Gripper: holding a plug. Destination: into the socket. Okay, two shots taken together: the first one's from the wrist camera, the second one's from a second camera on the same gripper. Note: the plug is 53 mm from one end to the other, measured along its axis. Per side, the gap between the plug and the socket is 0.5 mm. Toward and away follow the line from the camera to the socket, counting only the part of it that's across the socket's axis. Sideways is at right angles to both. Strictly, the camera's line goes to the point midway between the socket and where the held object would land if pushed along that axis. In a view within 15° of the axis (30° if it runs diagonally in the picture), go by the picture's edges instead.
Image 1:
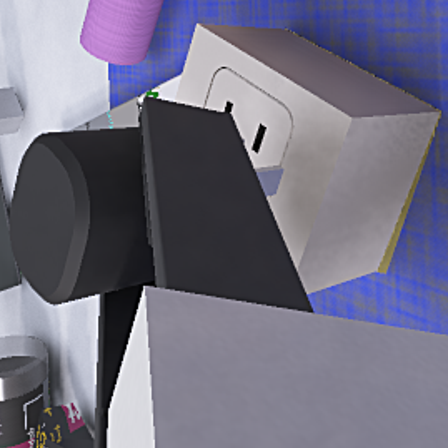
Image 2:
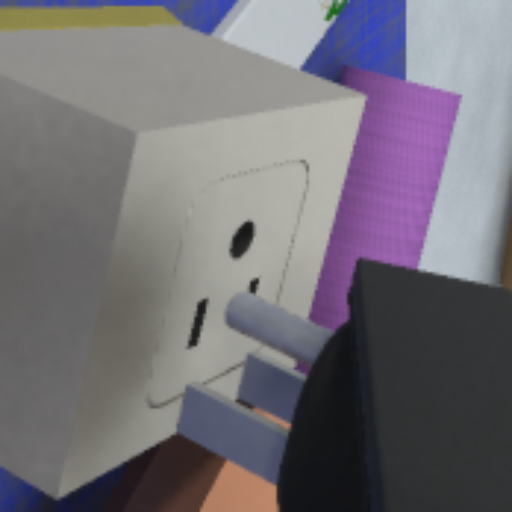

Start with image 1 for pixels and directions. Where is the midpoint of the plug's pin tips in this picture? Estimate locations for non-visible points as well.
(252, 185)

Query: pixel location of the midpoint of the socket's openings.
(236, 144)

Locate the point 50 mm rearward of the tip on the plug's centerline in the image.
(52, 216)

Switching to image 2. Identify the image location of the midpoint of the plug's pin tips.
(223, 350)

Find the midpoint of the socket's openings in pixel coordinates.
(232, 278)

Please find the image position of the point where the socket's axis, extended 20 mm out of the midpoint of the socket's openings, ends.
(354, 335)

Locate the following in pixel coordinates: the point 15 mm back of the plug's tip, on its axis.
(326, 402)

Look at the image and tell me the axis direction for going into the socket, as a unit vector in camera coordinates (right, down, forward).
[-0.87, -0.33, 0.36]

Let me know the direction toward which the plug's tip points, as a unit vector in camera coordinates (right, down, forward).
[-0.87, -0.33, 0.36]

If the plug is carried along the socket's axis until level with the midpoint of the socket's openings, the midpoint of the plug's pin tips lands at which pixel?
(151, 314)

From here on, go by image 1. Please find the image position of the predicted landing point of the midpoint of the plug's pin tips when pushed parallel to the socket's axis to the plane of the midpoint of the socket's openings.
(286, 179)

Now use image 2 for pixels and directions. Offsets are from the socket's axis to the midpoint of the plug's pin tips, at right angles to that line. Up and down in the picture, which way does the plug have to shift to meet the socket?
Up

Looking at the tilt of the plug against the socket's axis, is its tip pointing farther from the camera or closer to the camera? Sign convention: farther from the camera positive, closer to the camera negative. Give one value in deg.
0

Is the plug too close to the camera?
Yes.

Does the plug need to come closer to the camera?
No.
